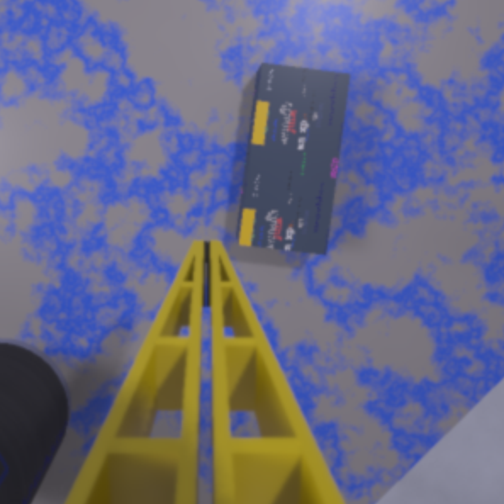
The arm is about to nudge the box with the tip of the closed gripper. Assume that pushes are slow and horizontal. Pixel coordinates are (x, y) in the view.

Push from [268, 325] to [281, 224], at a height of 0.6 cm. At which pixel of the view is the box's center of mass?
[289, 159]

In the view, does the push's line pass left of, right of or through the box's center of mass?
Through it

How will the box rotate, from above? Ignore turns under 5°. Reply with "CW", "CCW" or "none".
none
